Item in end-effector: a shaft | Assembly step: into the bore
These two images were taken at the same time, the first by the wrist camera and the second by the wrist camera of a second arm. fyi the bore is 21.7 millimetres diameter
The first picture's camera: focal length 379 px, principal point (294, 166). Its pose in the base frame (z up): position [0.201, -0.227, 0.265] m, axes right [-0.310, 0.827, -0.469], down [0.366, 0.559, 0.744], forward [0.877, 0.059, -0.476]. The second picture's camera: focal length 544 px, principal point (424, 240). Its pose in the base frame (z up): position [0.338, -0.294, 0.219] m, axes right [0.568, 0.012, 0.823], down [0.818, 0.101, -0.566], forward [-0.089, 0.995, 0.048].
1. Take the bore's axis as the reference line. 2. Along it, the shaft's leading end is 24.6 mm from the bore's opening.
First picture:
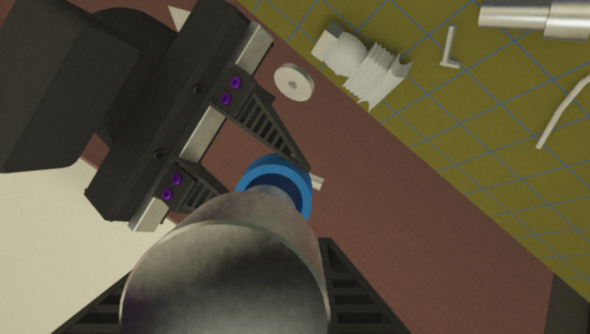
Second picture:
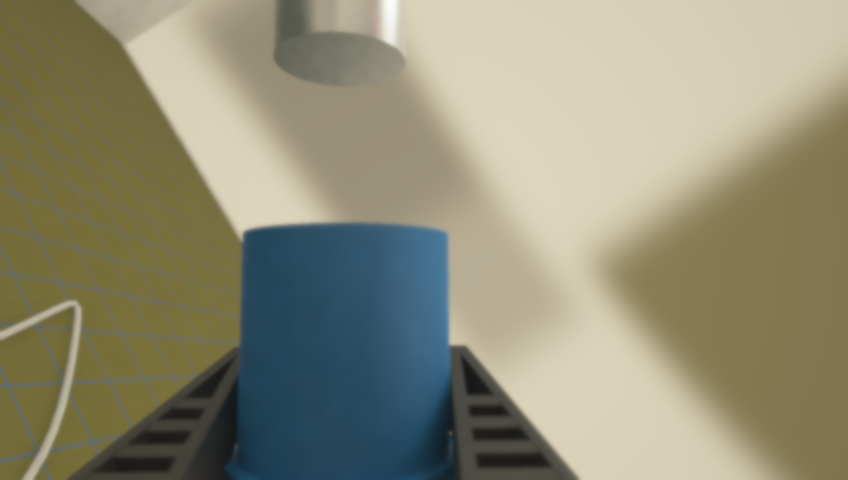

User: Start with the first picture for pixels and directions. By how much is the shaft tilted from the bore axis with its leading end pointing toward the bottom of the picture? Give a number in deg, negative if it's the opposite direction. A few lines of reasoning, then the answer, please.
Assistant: Leading end at (264, 216)
50 mm back along its center line: (236, 292)
If it were straight, that would be at (237, 294)
The difference has a component of 2.2 px toward the top of the picture
At about 6.12 px/mm, that's 2.2 / 6.12 = 0.4 mm
Its rear end leans asin(0.4 / 50) = 0° that way
=> 0

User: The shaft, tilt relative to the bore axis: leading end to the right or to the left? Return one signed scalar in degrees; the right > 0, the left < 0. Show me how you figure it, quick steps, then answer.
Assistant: Leading end at (264, 216)
50 mm back along its center line: (236, 292)
If it were straight, that would be at (237, 294)
The difference has a component of 0.9 px to the left
At about 6.4 px/mm, that's 0.9 / 6.4 = 0.1 mm
Its rear end leans asin(0.1 / 50) = 0° that way
=> 0

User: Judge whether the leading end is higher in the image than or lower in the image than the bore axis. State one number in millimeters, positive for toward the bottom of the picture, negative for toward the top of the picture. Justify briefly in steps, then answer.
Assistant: Leading end at (264, 216), bore at (271, 203)
Gap along the axis ≈ 24.6 mm
Pushed straight in, it lands at (270, 199)
Its miss has a component of 4.3 px toward the top of the picture
Scale that way ≈ 2.79 px/mm
Offset = 4.3 / 2.79 = 1.5 mm
=> -1.5

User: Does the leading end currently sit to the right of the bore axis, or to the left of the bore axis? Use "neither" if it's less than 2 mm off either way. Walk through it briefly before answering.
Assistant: Leading end at (264, 216), bore at (271, 203)
Gap along the axis ≈ 24.6 mm
Pushed straight in, it lands at (270, 199)
Its miss has a component of 1.1 px to the left
Scale that way ≈ 2.84 px/mm
Offset = 1.1 / 2.84 = 0.4 mm
=> neither
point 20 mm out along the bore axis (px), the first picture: (267, 217)
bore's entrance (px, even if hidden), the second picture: (348, 235)
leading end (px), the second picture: (340, 62)
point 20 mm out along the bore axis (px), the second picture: (349, 96)
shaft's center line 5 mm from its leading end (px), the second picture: (340, 28)
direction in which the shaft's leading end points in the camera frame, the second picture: [0.01, 1.00, -0.09]
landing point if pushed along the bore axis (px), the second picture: (339, 234)

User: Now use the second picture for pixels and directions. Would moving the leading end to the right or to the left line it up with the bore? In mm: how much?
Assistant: right, 1.2 mm

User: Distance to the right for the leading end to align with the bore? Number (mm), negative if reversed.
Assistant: 1.2
